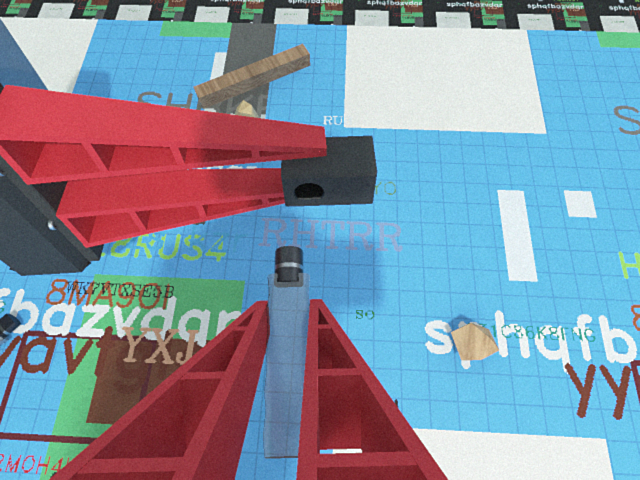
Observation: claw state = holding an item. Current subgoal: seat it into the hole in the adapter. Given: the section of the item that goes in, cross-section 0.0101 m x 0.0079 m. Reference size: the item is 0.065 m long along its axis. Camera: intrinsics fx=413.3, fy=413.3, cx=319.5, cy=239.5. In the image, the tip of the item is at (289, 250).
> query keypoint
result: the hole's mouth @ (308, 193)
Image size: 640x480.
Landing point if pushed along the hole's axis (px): (290, 192)

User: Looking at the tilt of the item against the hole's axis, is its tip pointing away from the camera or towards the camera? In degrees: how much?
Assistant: Towards, 10°

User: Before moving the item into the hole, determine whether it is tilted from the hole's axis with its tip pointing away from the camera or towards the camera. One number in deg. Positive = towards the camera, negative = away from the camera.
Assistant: 10
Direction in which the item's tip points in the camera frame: [-0.02, -0.92, 0.39]

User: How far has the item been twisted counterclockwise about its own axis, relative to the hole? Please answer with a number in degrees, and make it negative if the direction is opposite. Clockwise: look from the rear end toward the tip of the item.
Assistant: 0
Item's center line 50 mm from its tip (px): (287, 402)
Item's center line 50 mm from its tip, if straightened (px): (286, 398)
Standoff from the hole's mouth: 27 mm

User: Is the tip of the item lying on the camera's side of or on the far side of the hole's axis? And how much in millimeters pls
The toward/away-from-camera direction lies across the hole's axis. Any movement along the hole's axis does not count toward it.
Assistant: 0 mm
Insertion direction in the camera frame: [-0.03, -0.84, 0.55]
